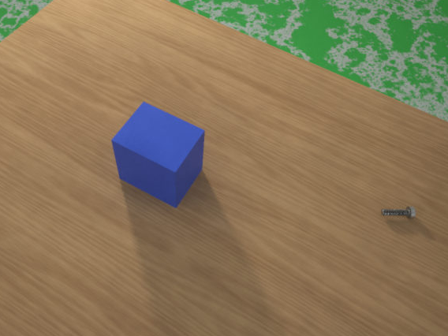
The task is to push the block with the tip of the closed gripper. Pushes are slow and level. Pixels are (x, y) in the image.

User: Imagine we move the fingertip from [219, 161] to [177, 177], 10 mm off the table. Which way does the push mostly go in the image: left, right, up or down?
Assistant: left

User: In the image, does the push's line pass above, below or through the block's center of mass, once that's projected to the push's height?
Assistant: Below it

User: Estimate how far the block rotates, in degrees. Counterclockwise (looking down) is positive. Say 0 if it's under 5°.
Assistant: -17
